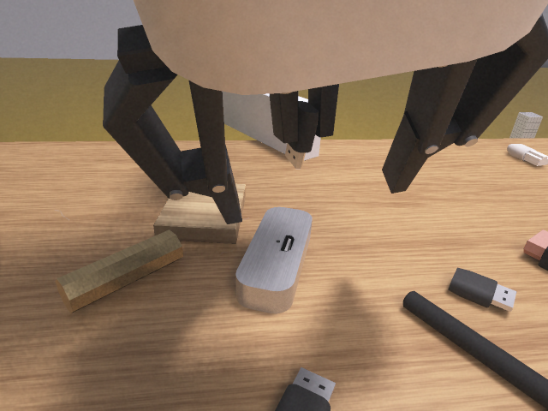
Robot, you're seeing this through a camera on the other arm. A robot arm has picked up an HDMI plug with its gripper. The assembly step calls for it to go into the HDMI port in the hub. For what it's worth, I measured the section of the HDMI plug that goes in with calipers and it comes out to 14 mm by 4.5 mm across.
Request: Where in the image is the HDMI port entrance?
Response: (287, 243)
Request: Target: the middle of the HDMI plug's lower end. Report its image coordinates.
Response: (294, 162)
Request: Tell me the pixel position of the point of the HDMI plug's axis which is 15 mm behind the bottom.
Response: (300, 133)
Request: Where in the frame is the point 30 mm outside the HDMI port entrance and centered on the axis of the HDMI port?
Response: (291, 194)
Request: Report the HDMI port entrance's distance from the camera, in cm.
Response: 20.4 cm
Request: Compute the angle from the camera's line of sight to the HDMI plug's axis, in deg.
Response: 64.7
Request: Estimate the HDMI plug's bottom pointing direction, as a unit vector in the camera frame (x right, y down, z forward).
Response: [-0.16, 0.84, 0.53]
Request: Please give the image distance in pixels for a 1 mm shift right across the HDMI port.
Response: 1.9
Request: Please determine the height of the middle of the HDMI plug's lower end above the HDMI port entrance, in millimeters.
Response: 45.1
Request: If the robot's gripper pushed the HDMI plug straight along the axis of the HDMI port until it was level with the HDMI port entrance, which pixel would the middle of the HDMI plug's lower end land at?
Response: (288, 237)
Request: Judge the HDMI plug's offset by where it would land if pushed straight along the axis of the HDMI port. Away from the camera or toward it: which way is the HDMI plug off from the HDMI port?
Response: away
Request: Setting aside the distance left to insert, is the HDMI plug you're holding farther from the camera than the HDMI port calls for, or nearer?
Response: Farther
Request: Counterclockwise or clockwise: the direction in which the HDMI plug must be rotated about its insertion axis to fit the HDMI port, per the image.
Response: clockwise
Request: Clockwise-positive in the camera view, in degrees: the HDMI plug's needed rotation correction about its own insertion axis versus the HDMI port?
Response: 34.1°
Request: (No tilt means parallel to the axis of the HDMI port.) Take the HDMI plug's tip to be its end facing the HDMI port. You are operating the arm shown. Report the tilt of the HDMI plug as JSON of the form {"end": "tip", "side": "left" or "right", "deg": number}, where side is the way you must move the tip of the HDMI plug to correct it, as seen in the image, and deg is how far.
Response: {"end": "tip", "side": "right", "deg": 7.1}
